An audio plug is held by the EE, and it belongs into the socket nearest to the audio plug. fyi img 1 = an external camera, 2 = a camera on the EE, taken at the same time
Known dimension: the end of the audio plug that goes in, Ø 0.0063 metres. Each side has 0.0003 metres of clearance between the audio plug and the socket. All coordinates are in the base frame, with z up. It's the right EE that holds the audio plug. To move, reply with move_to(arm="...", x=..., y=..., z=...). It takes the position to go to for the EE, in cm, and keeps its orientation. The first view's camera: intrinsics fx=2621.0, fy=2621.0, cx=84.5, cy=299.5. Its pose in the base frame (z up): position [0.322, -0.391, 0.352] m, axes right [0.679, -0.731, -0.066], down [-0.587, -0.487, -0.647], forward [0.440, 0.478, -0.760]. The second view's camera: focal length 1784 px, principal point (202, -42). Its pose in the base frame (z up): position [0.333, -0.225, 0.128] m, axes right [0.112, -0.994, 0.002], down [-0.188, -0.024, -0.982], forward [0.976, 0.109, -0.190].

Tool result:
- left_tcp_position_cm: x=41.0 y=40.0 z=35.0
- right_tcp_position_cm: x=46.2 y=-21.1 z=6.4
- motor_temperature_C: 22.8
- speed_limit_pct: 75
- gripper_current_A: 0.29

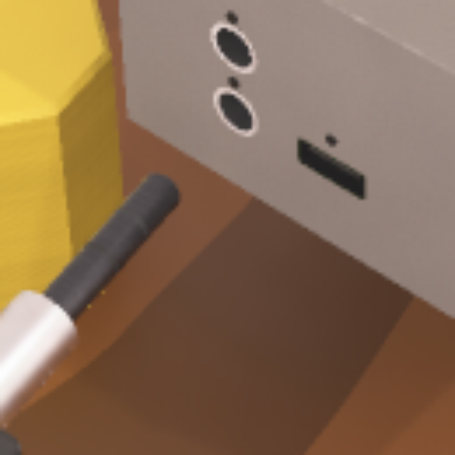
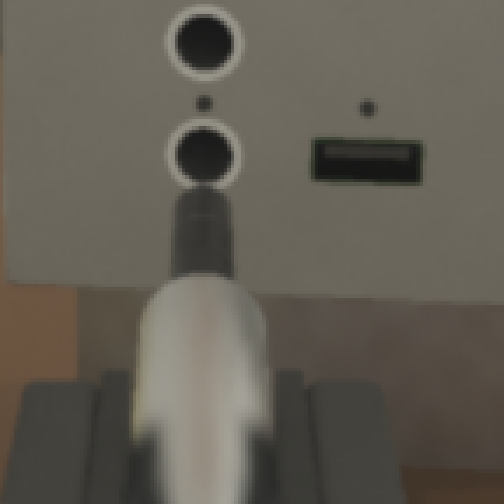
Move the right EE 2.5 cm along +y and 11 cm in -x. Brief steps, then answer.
Now at x=46.2 y=-21.1 z=6.4
Move by x=-11.0 y=2.5 z=0.0
x: 46.2 - 11.0 = 35.2
y: -21.1 + 2.5 = -18.6
z: 6.4 + 0.0 = 6.4
Answer: move_to(arm="right", x=35.2, y=-18.6, z=6.4)
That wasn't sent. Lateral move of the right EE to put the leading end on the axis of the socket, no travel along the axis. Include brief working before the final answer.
Now at x=46.2 y=-21.1 z=6.4
Move by x=0.0 y=0.2 z=0.0
x: 46.2 + 0.0 = 46.2
y: -21.1 + 0.2 = -20.9
z: 6.4 + 0.0 = 6.4
Answer: move_to(arm="right", x=46.2, y=-20.9, z=6.4)
